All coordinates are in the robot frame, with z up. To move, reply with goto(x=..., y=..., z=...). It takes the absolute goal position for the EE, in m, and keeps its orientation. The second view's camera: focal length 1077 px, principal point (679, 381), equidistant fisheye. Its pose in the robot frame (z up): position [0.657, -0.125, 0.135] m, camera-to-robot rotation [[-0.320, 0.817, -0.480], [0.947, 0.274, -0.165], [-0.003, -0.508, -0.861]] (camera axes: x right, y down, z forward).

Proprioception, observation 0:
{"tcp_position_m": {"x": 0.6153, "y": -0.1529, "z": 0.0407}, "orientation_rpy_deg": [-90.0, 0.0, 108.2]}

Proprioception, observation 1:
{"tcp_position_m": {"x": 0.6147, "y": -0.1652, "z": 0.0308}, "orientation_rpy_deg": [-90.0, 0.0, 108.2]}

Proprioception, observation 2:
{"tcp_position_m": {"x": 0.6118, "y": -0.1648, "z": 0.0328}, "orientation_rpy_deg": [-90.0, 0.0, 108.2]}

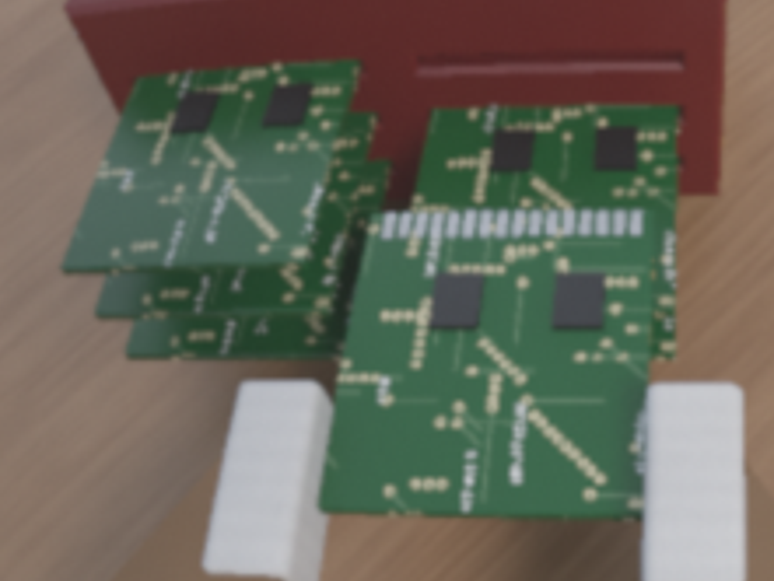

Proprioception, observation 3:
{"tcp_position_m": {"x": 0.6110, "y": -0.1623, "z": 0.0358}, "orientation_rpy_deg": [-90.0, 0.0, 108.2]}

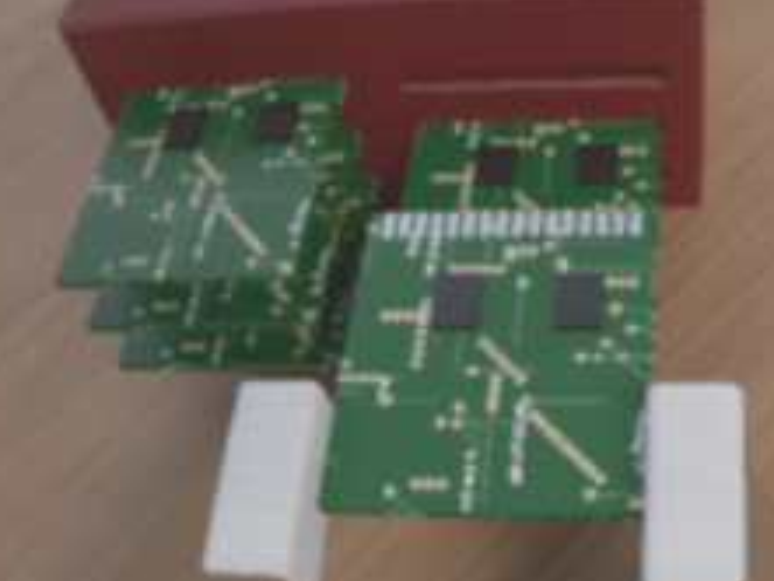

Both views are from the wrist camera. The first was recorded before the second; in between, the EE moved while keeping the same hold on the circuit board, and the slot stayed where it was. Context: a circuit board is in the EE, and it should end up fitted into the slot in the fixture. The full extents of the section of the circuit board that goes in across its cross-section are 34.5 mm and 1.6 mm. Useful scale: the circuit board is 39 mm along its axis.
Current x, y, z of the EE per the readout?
{"x": 0.6110, "y": -0.1623, "z": 0.0358}
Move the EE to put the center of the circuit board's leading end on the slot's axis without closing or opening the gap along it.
goto(x=0.6110, y=-0.1624, z=0.0358)
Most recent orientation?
[-90.0, 0.0, 108.2]
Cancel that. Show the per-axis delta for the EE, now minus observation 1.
{"x": -0.0037, "y": 0.0029, "z": 0.0050}
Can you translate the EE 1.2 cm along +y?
goto(x=0.6110, y=-0.1503, z=0.0358)
